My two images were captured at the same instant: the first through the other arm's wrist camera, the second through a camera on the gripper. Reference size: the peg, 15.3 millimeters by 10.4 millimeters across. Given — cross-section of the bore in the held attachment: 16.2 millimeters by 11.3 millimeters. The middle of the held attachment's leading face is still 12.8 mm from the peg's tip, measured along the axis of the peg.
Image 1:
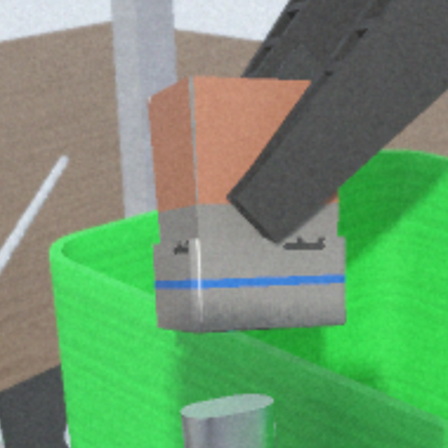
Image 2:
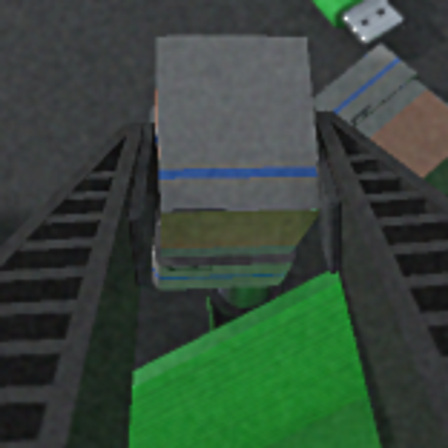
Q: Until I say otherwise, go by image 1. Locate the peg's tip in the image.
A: (227, 405)
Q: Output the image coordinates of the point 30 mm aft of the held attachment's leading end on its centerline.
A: (242, 120)
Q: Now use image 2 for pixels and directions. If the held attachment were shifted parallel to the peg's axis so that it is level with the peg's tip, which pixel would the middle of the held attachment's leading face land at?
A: (218, 243)
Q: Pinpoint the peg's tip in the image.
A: (242, 222)
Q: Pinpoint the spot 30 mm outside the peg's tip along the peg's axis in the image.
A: (237, 135)
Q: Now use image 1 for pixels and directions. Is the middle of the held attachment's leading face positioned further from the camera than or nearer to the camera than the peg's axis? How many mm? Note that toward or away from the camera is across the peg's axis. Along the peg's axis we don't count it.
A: Nearer, 2.7 mm
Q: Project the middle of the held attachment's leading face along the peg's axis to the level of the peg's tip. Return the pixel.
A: (257, 407)
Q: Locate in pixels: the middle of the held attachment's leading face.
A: (249, 327)
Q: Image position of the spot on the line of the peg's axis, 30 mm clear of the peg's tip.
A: (207, 212)
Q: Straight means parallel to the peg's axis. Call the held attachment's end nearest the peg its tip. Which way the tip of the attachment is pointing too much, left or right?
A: It points too much to the left.
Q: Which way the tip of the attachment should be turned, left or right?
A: It should be turned to the right.
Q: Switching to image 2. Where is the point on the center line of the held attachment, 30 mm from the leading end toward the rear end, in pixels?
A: (233, 133)
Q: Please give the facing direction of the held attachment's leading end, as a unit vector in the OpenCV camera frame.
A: [-0.18, 0.38, 0.91]
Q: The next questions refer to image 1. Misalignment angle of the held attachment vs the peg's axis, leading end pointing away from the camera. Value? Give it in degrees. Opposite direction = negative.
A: -9
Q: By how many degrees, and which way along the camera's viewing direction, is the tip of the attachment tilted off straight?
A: 9° toward the camera
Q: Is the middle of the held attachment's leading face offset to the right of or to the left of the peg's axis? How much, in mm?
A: Right, 4.7 mm
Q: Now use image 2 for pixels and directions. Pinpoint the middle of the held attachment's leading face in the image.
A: (214, 211)
